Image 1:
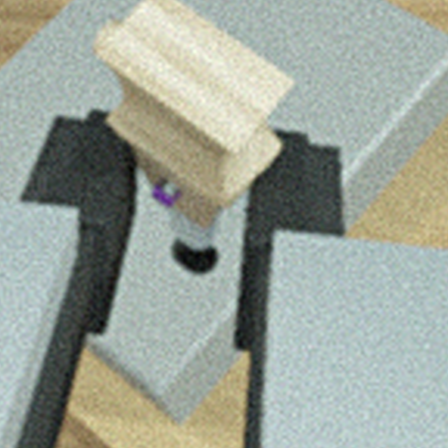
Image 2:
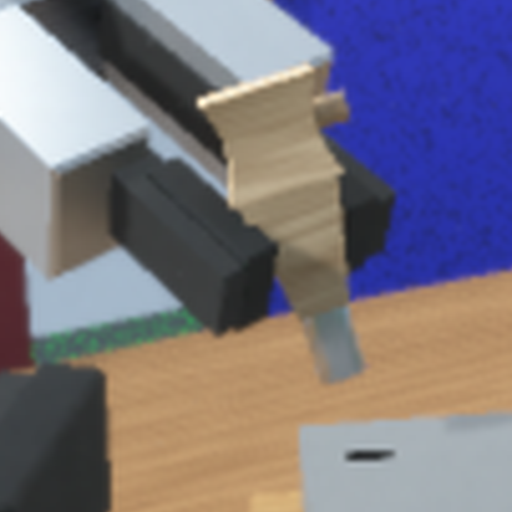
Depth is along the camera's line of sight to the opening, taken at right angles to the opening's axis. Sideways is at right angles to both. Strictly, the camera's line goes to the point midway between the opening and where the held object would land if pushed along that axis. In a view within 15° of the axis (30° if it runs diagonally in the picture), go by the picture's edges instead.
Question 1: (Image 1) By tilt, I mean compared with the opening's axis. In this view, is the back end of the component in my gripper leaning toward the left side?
No
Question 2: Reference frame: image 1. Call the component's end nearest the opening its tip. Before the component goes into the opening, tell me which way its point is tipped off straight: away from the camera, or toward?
Away
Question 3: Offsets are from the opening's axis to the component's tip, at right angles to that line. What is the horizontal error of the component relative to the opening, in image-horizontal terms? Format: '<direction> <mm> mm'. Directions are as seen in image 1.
right 1.4 mm
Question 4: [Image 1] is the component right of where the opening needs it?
yes
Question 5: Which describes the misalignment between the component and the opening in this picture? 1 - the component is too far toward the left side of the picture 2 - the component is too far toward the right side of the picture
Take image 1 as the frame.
2
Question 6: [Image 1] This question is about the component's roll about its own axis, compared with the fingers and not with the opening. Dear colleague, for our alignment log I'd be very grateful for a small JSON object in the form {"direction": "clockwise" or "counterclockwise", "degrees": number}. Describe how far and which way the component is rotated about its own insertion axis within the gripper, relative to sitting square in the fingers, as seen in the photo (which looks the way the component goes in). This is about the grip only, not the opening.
{"direction": "clockwise", "degrees": 32}
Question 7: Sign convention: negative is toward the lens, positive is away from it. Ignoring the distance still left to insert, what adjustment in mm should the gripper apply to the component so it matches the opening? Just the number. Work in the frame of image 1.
3.4
